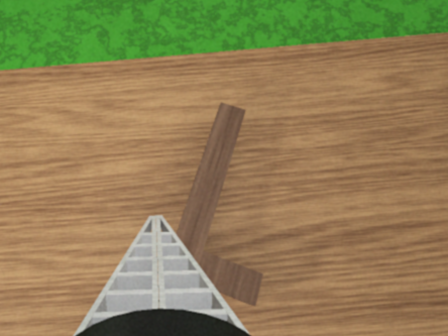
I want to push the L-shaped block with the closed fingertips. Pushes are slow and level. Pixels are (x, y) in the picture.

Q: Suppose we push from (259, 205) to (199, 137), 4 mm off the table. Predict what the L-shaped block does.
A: It slides, and turns counterclockwise by about 20° (seen from above).
